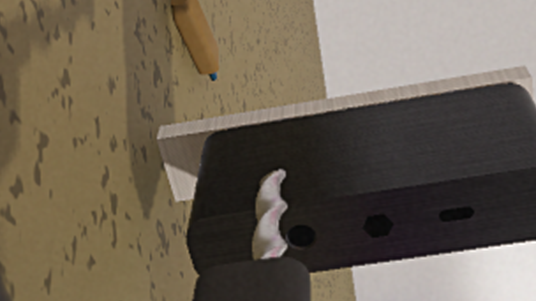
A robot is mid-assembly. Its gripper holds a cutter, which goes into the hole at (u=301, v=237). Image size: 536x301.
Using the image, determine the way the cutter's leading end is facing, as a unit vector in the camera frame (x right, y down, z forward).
[0.02, -0.24, 0.97]
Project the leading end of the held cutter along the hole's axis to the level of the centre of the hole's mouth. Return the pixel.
[274, 144]
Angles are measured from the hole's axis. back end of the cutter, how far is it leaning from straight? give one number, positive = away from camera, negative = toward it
-11°
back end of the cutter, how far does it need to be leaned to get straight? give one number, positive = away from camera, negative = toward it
+11°
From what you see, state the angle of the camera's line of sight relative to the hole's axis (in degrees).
39°
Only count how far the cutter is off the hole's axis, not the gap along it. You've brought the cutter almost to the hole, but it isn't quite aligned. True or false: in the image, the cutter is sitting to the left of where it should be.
True
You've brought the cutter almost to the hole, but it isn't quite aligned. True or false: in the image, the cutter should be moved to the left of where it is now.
False
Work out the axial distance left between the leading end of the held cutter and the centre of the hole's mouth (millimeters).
12 mm
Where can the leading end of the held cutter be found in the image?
[272, 178]
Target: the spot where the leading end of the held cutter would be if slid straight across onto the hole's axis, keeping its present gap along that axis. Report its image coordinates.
[301, 276]
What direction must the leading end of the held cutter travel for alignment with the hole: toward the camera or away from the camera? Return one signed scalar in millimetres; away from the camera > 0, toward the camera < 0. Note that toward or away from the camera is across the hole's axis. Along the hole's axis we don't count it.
24
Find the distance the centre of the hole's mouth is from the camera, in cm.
18.4 cm
